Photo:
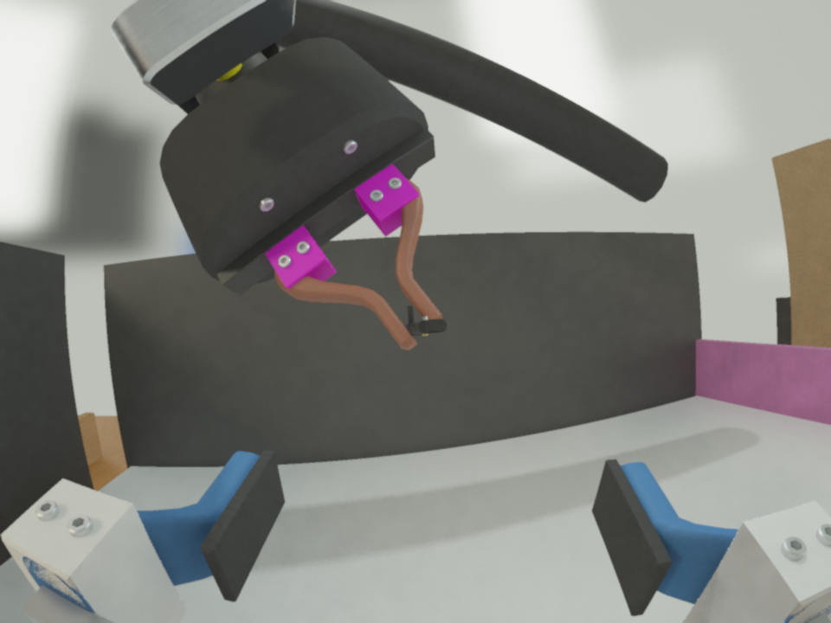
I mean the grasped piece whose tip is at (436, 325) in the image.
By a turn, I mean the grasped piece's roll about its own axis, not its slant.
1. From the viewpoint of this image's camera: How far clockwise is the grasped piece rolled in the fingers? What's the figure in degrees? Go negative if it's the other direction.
32
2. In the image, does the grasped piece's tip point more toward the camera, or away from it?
Toward
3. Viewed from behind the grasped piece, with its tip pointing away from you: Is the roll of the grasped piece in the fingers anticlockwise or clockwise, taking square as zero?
Anticlockwise
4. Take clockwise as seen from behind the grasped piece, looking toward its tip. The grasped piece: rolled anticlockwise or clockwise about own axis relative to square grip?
Anticlockwise
